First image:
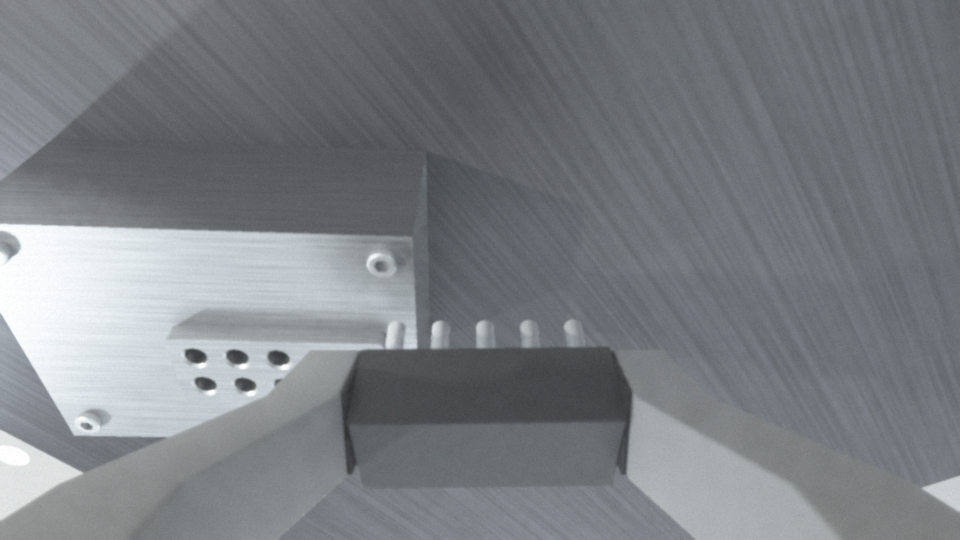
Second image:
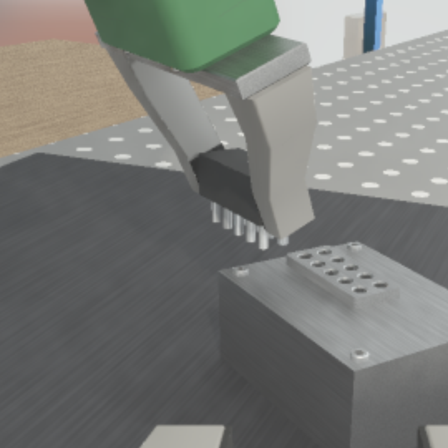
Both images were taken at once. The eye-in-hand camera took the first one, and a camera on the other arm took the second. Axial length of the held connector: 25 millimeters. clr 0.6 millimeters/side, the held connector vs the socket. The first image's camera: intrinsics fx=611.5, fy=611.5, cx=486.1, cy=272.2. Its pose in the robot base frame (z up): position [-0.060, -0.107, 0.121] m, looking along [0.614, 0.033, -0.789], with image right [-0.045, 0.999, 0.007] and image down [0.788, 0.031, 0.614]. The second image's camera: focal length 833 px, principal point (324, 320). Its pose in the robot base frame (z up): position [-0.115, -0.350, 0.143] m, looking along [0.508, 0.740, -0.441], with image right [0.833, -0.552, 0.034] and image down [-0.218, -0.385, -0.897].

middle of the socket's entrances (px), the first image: (281, 374)
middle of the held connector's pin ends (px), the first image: (485, 342)
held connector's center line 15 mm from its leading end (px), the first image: (486, 406)
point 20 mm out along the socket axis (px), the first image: (251, 459)
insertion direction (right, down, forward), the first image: [-0.01, -0.61, 0.79]
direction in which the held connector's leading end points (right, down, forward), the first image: [-0.02, -0.62, 0.78]
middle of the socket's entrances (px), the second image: (341, 269)
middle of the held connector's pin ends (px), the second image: (248, 232)
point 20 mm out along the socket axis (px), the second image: (344, 211)
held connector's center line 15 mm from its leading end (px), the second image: (248, 191)
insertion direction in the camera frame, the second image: [-0.03, 0.90, 0.44]
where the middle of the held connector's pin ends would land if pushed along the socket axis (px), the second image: (248, 238)
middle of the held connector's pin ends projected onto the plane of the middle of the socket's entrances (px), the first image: (485, 333)
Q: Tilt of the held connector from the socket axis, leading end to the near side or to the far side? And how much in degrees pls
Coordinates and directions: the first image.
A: near side, 0.4 degrees
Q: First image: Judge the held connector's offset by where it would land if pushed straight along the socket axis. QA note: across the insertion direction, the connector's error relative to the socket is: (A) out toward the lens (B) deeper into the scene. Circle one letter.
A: A
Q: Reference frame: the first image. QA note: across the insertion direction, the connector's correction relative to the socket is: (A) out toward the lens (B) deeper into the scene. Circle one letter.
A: B
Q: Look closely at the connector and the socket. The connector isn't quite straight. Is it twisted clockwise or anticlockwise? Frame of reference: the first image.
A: anticlockwise
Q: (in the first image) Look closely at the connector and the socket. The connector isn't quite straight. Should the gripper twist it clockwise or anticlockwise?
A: clockwise
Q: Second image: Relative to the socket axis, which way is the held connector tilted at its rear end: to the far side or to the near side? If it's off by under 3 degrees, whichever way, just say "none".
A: none
